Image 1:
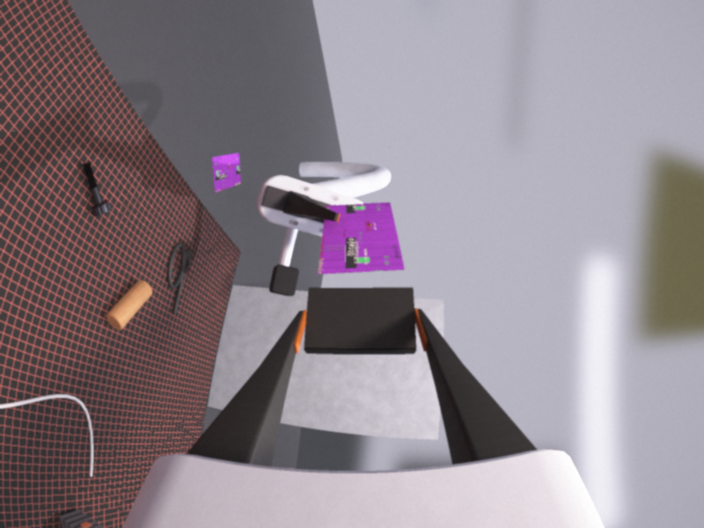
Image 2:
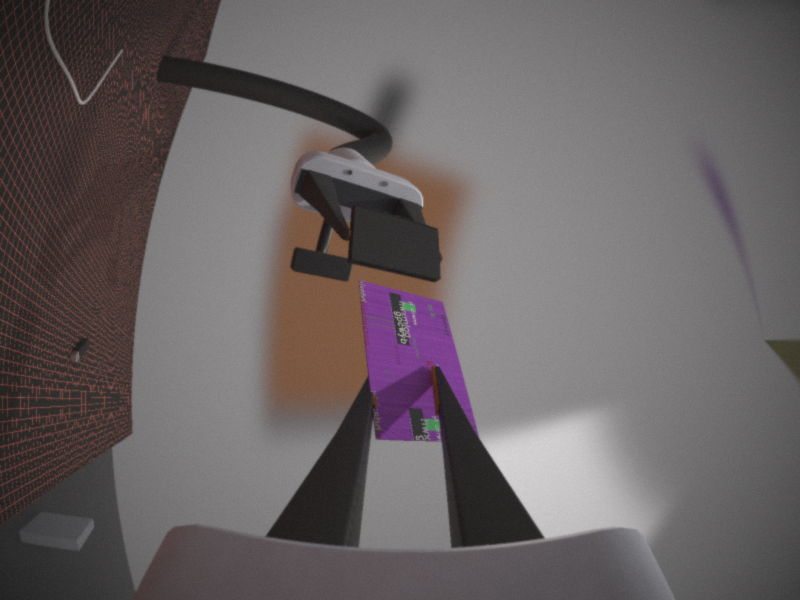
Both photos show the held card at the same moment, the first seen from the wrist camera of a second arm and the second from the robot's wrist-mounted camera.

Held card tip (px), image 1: (361, 271)

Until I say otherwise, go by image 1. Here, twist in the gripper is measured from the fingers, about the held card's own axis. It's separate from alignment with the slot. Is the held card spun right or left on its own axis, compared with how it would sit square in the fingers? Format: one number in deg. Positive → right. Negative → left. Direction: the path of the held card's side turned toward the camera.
-29.6
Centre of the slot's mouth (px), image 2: (396, 271)
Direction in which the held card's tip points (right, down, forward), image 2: [-0.14, -0.76, 0.64]

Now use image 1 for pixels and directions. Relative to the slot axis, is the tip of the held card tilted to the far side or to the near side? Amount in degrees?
21.7 degrees to the near side

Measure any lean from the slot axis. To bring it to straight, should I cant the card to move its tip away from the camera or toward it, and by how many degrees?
Tip away from the camera, 21.7°
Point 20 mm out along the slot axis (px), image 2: (396, 303)
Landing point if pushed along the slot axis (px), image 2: (403, 266)
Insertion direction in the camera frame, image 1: [-0.02, 0.88, -0.48]
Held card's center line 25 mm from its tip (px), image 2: (410, 328)
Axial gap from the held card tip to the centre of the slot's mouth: 15.6 mm

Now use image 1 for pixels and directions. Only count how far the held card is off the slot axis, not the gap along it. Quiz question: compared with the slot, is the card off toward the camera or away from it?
Away from it

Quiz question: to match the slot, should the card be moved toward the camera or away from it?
Toward it
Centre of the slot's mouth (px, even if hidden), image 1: (360, 289)
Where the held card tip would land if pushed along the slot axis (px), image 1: (361, 295)

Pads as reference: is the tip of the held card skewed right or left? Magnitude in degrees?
9.0 degrees left
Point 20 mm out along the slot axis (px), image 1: (361, 259)
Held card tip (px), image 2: (403, 291)

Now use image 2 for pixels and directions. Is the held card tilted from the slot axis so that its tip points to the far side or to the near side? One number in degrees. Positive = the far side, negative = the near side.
20.3
